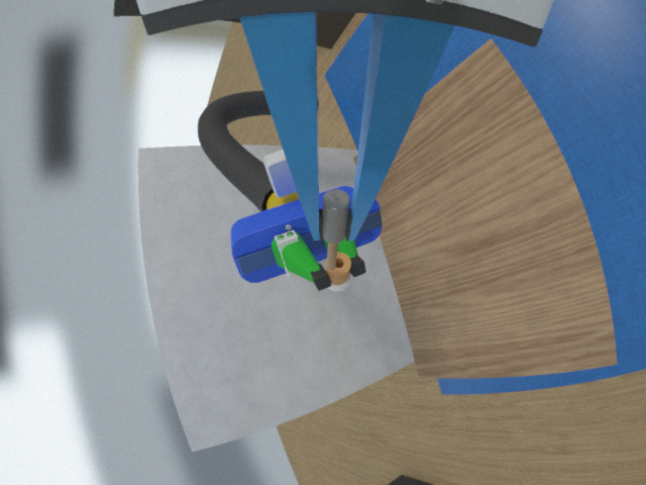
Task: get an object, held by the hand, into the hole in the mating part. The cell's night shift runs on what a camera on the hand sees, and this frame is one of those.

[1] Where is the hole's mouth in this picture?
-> (338, 263)

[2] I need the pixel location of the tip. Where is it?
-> (331, 266)

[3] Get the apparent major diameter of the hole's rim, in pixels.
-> 11 px

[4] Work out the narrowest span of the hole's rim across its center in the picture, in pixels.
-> 9 px

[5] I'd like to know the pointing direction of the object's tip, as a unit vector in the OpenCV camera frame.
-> [-0.01, 0.56, 0.83]

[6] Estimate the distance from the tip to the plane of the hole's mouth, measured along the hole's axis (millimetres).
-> 7 mm

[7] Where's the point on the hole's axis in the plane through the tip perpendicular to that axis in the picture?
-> (339, 258)

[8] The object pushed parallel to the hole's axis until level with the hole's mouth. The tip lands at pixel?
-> (330, 271)

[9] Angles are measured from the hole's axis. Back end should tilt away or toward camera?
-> toward

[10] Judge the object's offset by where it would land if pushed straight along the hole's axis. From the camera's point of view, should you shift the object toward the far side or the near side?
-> The far side

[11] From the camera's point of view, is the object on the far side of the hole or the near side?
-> The near side
